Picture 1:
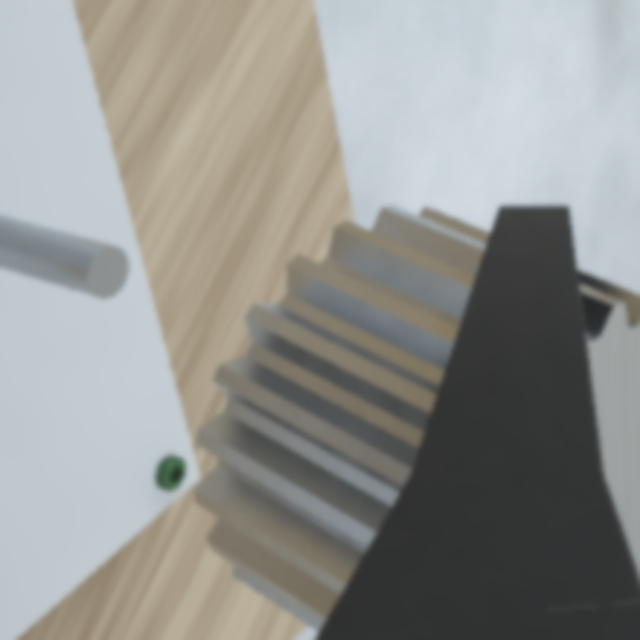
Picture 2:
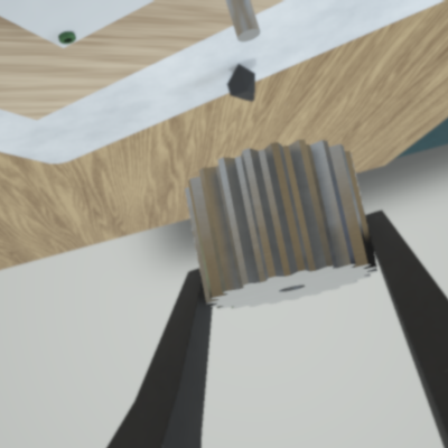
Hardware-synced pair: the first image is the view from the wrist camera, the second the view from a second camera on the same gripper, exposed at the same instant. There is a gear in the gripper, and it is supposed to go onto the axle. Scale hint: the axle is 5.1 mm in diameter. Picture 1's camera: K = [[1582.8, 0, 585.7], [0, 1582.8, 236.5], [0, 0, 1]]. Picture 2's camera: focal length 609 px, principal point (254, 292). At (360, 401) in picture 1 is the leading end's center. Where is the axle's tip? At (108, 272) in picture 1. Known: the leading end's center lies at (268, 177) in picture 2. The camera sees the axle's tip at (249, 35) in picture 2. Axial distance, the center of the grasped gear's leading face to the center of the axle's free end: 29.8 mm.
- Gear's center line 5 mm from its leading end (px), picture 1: (402, 423)
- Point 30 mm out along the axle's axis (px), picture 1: (366, 345)
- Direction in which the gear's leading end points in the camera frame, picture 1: [-0.78, -0.31, 0.55]
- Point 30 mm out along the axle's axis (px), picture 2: (291, 171)
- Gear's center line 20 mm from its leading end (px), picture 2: (287, 269)
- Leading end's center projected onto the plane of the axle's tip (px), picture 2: (226, 42)
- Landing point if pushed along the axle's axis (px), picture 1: (106, 323)
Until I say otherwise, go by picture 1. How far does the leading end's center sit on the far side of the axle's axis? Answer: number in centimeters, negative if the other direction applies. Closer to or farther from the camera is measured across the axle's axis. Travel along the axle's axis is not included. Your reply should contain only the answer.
+0.2
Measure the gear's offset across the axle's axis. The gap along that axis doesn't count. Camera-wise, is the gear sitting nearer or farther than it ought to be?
farther
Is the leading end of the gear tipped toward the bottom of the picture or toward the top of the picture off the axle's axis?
Up
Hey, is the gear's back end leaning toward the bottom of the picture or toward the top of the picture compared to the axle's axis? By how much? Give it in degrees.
Down, 8°
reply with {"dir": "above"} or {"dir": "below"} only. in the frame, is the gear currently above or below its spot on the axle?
{"dir": "below"}
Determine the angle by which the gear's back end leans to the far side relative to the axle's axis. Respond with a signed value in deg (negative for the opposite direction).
-4
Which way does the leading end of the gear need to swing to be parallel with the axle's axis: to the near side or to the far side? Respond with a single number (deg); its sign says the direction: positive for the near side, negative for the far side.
+4
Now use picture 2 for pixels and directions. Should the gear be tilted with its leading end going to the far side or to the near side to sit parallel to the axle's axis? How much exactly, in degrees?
Near side, 8°
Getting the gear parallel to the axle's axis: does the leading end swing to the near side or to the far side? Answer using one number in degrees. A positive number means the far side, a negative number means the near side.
-8
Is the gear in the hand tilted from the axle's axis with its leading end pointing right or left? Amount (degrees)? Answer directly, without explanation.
Right, 5°
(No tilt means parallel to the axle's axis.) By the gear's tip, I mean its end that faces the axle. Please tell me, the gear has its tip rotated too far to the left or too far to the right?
Too far to the right.
